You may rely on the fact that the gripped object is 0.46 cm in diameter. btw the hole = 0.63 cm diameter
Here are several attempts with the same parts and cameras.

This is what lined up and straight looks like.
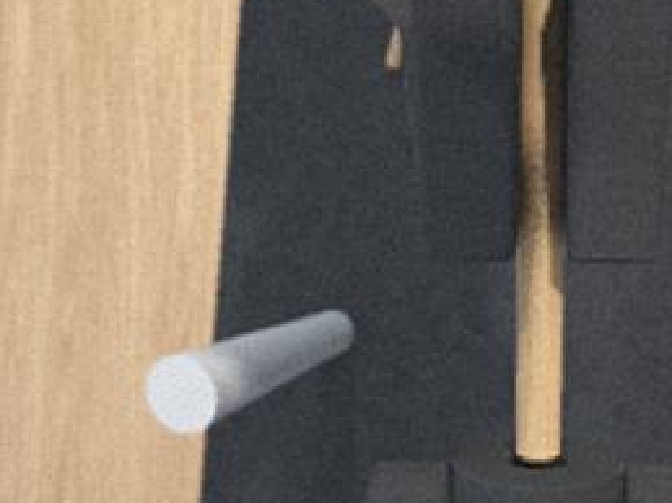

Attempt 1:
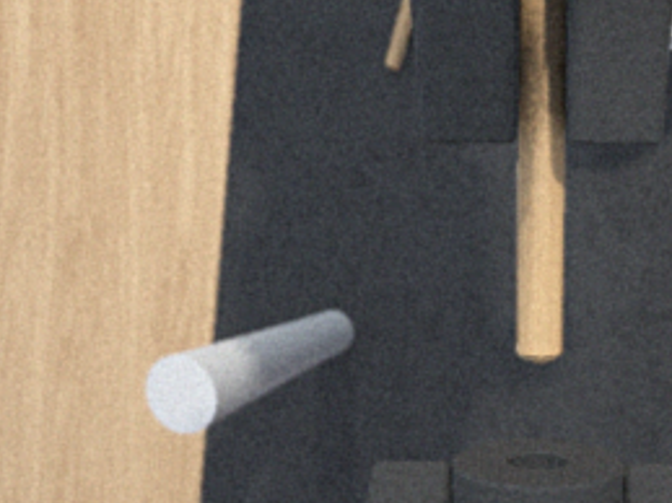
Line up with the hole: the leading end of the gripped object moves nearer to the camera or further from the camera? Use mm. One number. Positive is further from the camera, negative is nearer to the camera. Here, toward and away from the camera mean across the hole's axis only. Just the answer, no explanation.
-0.1
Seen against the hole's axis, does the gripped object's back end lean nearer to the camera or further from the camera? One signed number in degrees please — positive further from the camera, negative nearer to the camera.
0

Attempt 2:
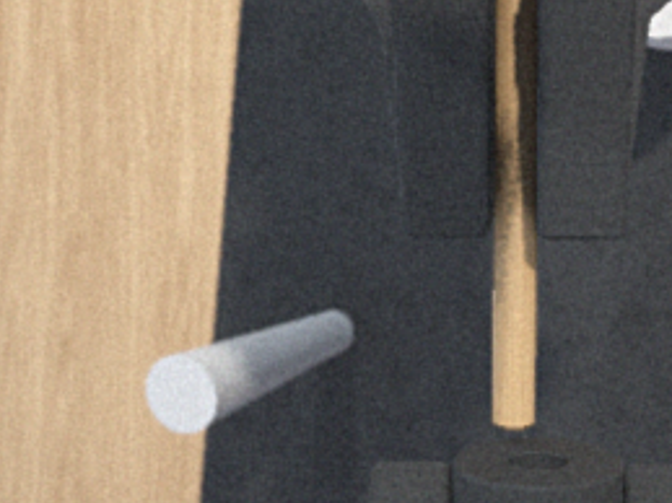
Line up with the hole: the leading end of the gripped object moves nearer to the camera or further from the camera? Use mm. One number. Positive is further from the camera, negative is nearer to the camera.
-5.9
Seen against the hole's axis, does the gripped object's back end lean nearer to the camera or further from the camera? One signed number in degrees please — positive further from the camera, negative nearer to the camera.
0
